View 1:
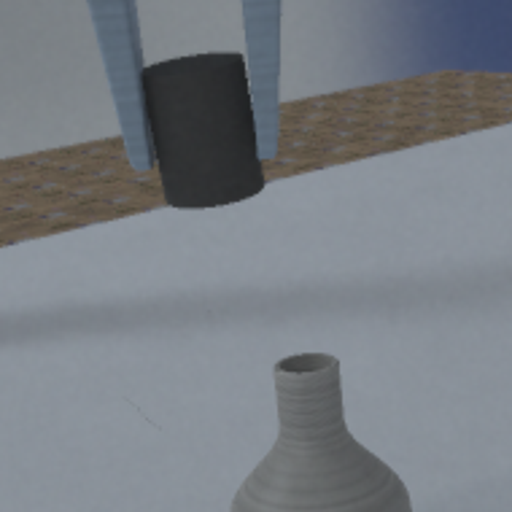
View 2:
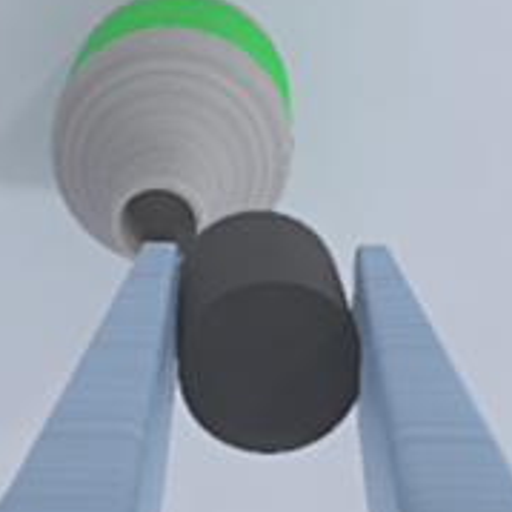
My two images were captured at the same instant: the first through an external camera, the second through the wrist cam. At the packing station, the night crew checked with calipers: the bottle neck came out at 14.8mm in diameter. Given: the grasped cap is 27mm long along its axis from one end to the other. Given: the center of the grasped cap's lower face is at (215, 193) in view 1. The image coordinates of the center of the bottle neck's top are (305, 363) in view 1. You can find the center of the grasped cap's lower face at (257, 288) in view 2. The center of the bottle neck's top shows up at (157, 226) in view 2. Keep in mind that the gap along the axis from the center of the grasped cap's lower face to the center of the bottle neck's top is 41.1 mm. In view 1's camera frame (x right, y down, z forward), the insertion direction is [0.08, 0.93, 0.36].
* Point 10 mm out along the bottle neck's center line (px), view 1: (301, 320)
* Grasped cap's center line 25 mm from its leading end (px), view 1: (192, 71)
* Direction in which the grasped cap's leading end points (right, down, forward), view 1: [0.14, 0.90, 0.42]
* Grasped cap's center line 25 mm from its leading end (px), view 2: (270, 364)
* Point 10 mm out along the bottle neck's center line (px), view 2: (153, 250)
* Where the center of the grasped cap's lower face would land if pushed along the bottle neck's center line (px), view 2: (257, 180)
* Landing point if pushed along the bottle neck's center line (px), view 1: (237, 381)
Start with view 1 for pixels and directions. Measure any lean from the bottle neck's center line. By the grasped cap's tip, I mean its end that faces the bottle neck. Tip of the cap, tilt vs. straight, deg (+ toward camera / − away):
-3.2°
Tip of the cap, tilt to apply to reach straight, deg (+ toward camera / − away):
3.2°
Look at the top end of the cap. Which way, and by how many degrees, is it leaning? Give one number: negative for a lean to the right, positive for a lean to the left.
+3.6°
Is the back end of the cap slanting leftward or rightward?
It slants leftward.
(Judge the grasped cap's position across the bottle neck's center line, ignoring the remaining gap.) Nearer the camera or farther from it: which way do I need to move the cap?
Farther from it.
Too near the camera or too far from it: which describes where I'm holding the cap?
Too near the camera.
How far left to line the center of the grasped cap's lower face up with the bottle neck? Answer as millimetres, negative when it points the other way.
-15.3
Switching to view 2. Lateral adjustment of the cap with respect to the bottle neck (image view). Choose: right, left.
Left
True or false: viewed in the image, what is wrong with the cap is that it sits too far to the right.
True
